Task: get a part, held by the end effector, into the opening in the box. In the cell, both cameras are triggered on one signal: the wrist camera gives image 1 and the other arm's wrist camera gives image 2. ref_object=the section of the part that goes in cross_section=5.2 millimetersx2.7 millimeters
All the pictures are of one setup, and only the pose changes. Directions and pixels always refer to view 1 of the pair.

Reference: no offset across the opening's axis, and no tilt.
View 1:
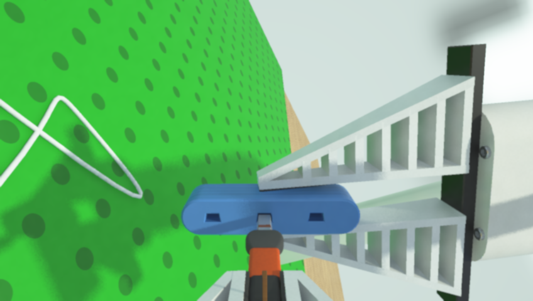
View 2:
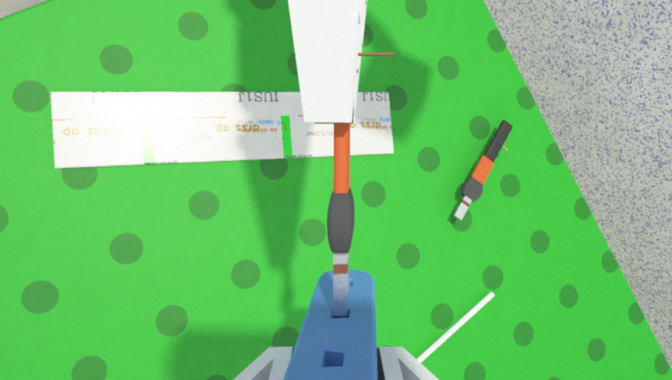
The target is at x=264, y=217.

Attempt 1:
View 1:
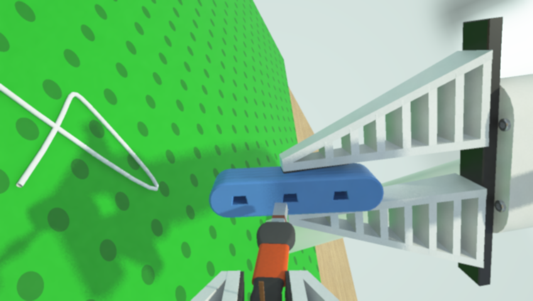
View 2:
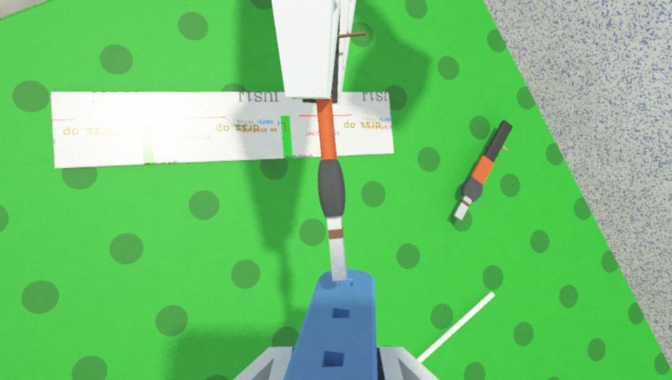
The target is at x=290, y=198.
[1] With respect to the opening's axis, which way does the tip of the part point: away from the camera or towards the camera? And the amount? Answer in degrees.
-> 5° towards

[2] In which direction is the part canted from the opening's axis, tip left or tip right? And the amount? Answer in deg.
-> 8° right

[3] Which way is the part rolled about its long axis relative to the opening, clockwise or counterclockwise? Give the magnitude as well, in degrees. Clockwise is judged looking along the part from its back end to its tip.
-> 0°

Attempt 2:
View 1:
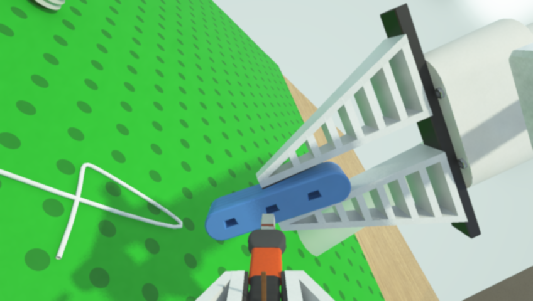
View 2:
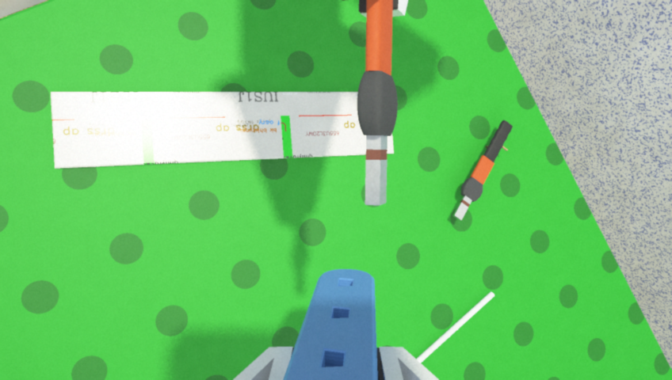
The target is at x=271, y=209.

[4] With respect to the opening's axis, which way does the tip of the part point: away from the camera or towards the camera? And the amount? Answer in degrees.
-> 0°

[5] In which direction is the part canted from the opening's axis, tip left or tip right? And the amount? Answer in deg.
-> 2° right

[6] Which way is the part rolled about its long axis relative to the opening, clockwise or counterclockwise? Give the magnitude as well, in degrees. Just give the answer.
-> 19° clockwise

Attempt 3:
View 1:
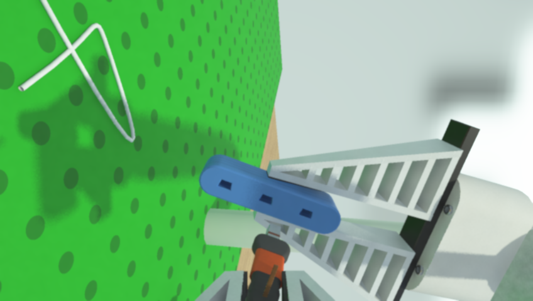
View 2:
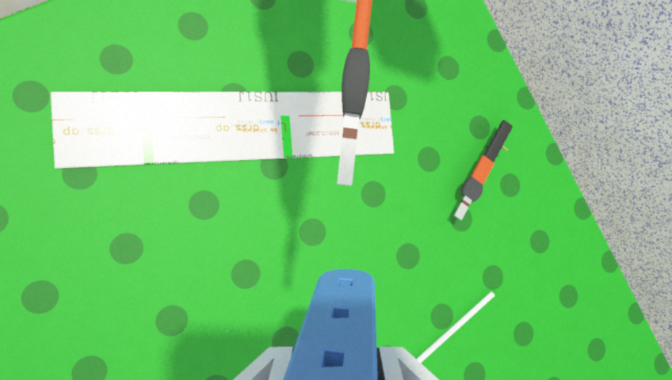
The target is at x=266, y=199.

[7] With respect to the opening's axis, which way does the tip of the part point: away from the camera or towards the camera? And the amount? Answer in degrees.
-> 8° away

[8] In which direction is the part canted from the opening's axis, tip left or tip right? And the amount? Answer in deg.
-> 5° right

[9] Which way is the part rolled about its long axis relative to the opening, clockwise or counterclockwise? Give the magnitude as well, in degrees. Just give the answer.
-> 2° counterclockwise

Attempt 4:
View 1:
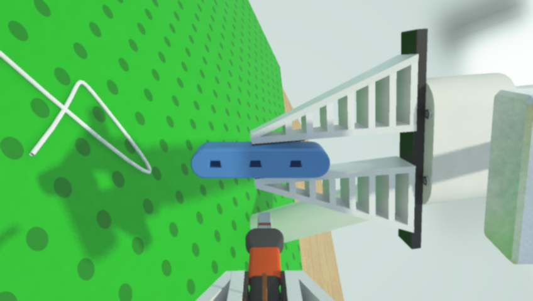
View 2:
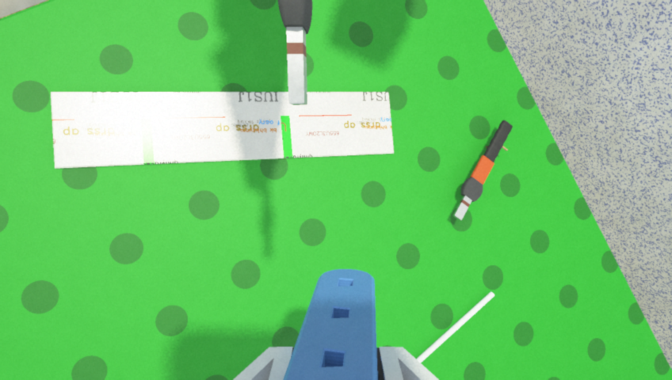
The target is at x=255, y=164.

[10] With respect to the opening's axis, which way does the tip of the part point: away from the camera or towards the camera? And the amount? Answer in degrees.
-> 1° towards

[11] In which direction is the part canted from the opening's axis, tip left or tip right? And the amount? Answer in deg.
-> 0°

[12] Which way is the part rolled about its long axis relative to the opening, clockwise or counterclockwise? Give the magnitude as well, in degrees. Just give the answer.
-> 0°

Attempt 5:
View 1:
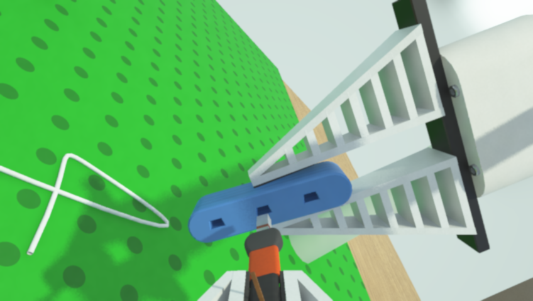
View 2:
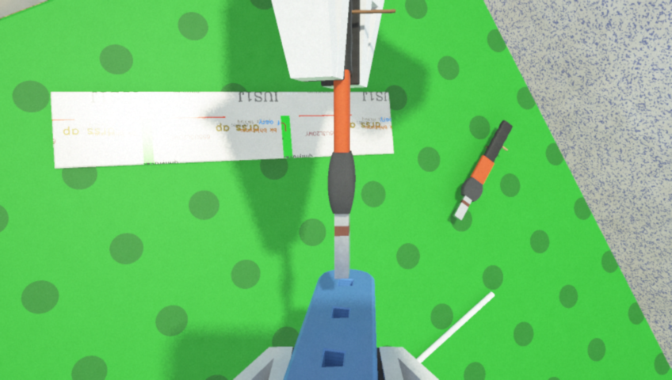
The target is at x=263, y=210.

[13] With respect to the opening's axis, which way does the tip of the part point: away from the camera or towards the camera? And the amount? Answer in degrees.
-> 0°

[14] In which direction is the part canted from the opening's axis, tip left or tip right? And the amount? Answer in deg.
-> 0°

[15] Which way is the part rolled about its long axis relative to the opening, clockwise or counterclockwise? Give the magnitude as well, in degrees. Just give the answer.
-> 0°
